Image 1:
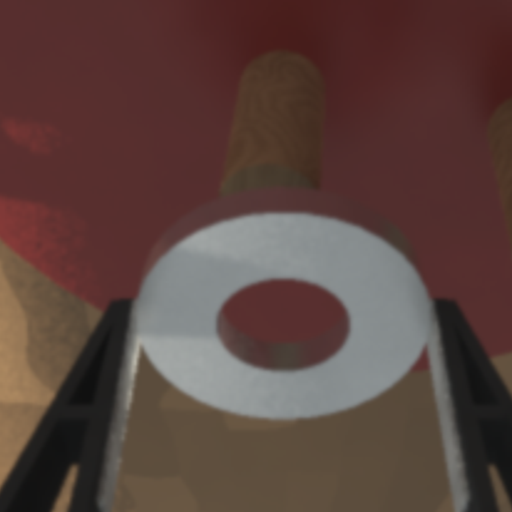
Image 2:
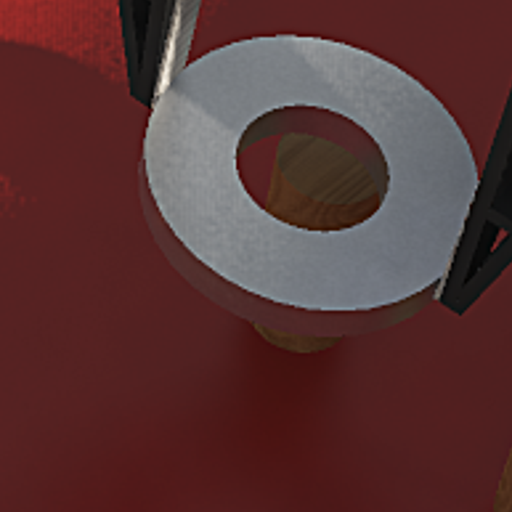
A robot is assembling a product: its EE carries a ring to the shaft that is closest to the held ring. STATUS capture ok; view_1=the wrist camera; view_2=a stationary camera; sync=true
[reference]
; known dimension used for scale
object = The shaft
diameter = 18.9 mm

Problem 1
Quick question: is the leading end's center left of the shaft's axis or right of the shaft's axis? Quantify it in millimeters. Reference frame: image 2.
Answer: 3.3 mm left
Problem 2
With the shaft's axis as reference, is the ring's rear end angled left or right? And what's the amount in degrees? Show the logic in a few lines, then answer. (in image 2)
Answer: Leading end at (303, 195)
10 mm back along its center line: (315, 157)
If it were straight, that would be at (312, 155)
The difference has a component of 3.4 px right
At about 6.36 px/mm, that's 3.4 / 6.36 = 0.5 mm
Its rear end leans asin(0.5 / 10) = 3° that way, so its leading end points left
Answer: 3 deg right
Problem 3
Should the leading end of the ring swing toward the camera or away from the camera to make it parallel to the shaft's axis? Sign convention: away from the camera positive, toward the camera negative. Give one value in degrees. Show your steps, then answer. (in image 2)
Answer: Leading end at (303, 195)
10 mm back along its center line: (315, 157)
If it were straight, that would be at (312, 155)
The difference has a component of 1.2 px toward the camera
At about 4.83 px/mm, that's 1.2 / 4.83 = 0.2 mm
Its rear end leans asin(0.2 / 10) = 1° that way, so its leading end points away from the camera
Answer: -1
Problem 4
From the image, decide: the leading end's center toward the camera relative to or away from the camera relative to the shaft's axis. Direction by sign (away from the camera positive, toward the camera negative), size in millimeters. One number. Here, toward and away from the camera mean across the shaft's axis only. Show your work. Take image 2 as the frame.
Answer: Image 2: leading end at (303, 195), shaft at (332, 159)
Image 1: leading end at (283, 298), shaft at (269, 205)
Let g be the gap along the axis, d the offset away from image 2's camera, and s the offset to the right in image 2
s ≈ -3.3 mm
In image 2 it looks -6.6 mm out along the axis: 0.65 g + 0.76 d = -6.6
In image 1 it looks 17.4 mm out along the axis: 0.62 g - 0.69 d - 0.38 s = 17.4
Solving: g = 8.4 mm, d = -15.9 mm
Answer: -15.9
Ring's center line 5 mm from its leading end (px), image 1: (283, 317)
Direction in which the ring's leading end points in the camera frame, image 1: [0.00, -0.66, 0.75]
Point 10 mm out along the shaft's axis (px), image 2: (341, 120)
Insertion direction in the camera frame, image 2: [-0.08, 0.73, 0.68]
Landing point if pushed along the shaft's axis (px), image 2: (296, 227)
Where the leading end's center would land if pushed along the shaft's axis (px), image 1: (285, 269)
